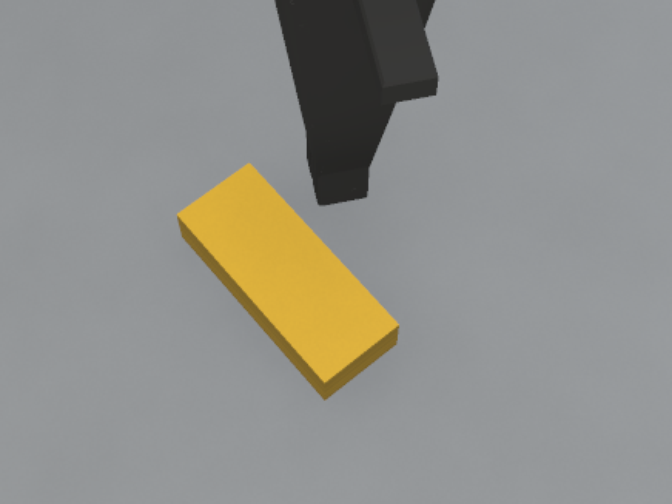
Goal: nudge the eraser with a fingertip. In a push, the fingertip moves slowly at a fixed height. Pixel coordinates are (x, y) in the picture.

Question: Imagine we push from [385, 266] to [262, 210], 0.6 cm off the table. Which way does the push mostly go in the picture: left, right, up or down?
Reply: left

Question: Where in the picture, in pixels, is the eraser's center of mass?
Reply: [286, 279]

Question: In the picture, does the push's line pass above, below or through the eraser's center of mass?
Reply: Above it

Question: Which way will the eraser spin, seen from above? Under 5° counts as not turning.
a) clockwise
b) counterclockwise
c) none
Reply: b
